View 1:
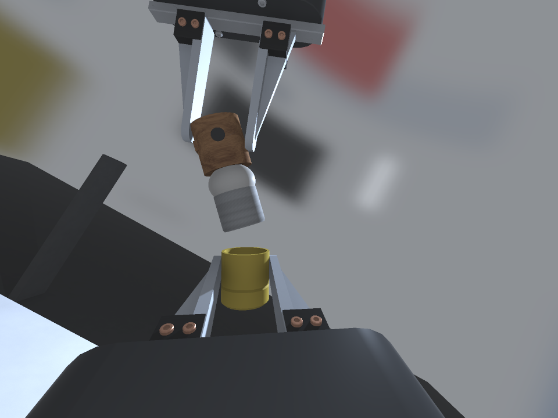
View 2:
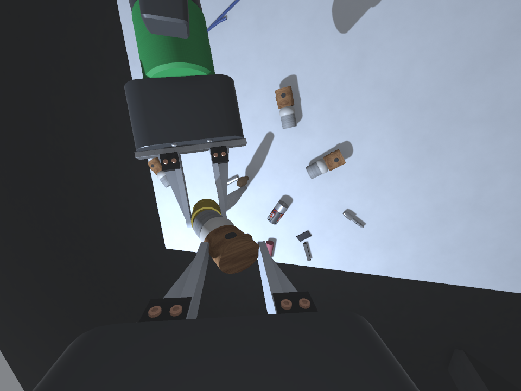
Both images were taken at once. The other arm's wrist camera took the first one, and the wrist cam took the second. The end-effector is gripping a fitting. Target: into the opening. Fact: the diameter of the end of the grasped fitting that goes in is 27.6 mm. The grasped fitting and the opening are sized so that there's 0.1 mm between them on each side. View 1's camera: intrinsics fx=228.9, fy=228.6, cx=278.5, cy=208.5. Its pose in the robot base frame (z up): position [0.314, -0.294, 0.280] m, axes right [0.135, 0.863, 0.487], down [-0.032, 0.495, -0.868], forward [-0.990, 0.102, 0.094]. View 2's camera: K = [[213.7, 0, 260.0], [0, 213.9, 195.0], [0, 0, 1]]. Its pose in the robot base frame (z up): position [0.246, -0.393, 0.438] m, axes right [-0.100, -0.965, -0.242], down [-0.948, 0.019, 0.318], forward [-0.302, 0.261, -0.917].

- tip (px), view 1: (244, 226)
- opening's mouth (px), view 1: (245, 250)
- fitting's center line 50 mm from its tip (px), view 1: (223, 151)
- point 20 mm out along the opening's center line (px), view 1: (246, 220)
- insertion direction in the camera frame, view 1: [-0.01, 1.00, -0.01]
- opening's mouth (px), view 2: (207, 221)
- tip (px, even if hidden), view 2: (207, 223)
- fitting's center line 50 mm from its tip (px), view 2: (228, 244)
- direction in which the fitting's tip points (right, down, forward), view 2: [-0.52, -0.22, 0.83]
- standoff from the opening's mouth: 16.3 mm
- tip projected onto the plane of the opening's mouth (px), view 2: (207, 217)
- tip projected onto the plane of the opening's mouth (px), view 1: (244, 251)
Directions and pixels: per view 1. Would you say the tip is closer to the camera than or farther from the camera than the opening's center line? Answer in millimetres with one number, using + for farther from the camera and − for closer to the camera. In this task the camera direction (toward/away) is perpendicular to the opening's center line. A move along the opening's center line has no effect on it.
-4.4
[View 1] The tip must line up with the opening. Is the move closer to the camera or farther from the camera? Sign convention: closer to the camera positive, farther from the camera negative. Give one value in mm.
-4.4
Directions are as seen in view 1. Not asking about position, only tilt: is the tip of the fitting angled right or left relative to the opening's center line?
right
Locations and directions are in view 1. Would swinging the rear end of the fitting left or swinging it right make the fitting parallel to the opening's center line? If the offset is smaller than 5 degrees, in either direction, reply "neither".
right
